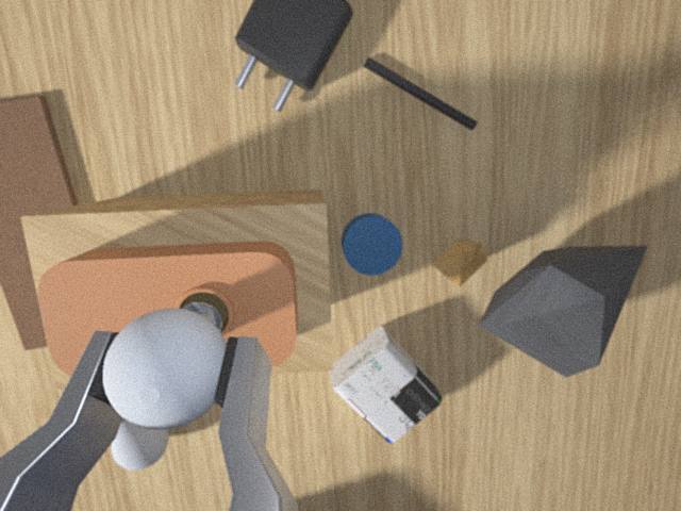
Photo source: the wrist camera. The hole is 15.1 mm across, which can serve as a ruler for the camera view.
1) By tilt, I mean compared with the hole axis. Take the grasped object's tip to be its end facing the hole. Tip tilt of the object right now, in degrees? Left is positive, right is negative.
+2°
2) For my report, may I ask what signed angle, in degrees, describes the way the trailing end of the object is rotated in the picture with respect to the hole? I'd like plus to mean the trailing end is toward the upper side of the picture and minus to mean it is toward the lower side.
+3°
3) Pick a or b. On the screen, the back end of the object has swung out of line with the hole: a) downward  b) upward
b
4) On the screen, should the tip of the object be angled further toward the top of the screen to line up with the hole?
Yes
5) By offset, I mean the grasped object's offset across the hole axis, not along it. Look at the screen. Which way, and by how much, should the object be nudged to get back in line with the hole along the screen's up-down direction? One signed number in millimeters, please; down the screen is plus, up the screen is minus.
-2.1 mm
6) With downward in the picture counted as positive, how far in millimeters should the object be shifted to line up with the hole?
-2.1 mm
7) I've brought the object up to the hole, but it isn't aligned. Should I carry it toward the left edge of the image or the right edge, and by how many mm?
The right edge, 1.1 mm
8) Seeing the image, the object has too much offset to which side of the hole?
The left
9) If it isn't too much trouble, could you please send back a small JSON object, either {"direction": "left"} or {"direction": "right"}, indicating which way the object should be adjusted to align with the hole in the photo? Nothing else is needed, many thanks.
{"direction": "right"}
